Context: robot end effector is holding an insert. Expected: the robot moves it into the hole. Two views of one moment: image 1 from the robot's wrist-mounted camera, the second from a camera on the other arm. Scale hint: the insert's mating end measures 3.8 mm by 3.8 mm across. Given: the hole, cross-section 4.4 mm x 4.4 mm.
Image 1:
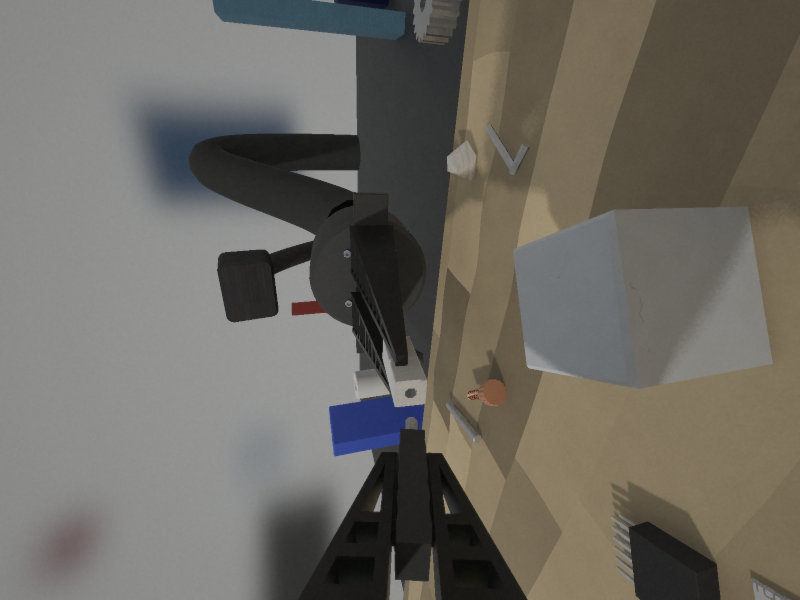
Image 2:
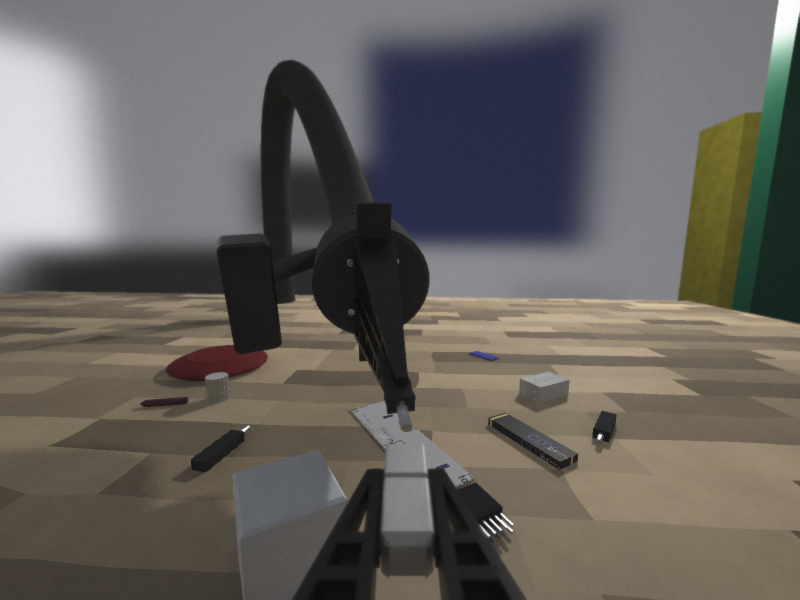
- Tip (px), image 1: (411, 421)
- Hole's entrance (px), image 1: (410, 393)
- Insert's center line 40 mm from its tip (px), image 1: (412, 535)
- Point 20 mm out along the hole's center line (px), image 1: (424, 436)
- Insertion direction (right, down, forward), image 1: [-0.19, -0.42, 0.89]
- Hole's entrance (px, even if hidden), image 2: (405, 460)
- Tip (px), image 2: (406, 427)
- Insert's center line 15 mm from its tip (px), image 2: (399, 397)
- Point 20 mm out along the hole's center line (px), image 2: (404, 422)
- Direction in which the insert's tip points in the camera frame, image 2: [0.17, 0.43, -0.89]
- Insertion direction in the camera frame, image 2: [0.00, 0.23, -0.97]
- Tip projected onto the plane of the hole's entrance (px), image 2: (407, 453)
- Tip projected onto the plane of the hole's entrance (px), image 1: (403, 395)
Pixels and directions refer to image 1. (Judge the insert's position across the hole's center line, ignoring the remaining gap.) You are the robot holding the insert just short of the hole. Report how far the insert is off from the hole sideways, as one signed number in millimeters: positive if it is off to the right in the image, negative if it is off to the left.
-3 mm
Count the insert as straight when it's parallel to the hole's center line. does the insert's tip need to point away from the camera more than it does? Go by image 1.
no
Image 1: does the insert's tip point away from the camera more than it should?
yes
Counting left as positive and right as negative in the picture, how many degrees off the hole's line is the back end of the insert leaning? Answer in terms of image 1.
9°
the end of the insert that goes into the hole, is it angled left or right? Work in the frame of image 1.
right
